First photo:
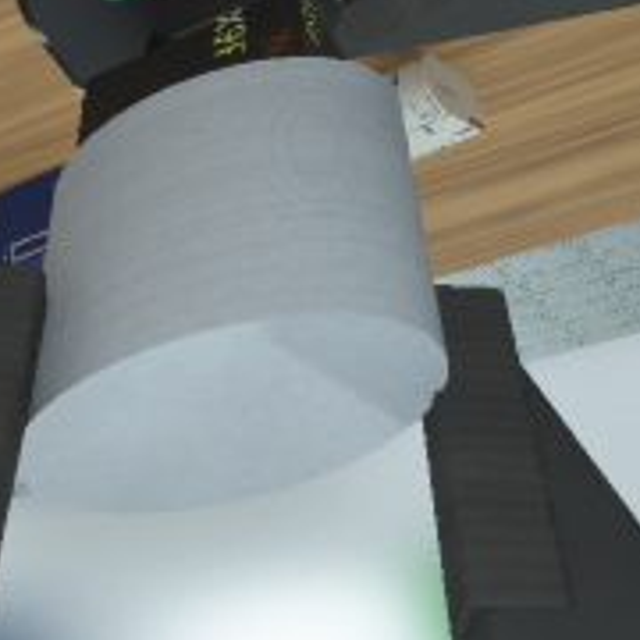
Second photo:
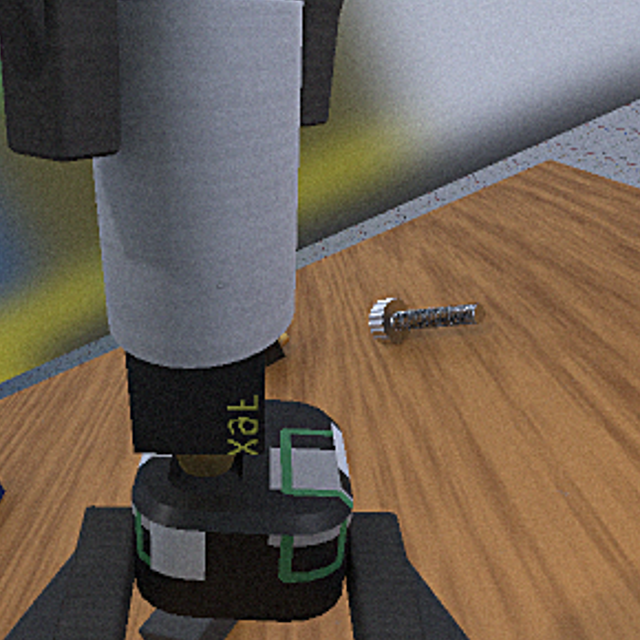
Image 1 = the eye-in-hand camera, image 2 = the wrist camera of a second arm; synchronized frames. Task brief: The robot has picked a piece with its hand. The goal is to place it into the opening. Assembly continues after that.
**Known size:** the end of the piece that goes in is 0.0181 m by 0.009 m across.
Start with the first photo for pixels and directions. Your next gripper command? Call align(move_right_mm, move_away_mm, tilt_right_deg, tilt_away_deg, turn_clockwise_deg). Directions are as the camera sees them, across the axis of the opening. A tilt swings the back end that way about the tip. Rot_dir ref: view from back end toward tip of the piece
align(-0.3, 0.3, -1, -2, 1)
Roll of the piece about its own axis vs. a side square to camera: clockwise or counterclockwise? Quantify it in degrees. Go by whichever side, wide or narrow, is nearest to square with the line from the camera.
Counterclockwise, 29.2°
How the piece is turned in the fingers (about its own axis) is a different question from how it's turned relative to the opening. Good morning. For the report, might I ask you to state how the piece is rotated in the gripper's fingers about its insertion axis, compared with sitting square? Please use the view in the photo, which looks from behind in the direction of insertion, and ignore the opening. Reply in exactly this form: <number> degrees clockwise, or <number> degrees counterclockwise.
31.4 degrees counterclockwise
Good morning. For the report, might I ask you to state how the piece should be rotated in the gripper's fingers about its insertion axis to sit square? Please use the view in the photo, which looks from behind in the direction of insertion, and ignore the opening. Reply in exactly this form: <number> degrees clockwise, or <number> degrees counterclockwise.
31.4 degrees clockwise
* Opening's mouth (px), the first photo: (219, 36)
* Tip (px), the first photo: (222, 41)
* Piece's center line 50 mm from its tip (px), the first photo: (222, 379)
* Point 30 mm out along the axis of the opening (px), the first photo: (214, 203)
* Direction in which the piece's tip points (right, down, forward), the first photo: [-0.01, -0.65, 0.76]
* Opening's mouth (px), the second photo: (207, 456)
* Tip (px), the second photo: (208, 450)
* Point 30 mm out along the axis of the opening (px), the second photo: (209, 246)
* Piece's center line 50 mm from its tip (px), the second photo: (195, 51)
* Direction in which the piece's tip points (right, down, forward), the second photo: [0.01, 0.89, 0.46]
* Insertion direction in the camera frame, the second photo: [-0.03, 0.89, 0.46]
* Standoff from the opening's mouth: 1.4 mm
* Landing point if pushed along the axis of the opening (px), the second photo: (208, 458)
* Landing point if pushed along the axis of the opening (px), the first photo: (222, 34)
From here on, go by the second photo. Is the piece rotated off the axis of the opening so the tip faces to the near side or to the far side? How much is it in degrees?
Near side, 0.2°
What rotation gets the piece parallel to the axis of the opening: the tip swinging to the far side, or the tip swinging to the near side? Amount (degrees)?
Far side, 0.2°
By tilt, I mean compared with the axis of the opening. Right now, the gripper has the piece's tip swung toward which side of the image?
Right
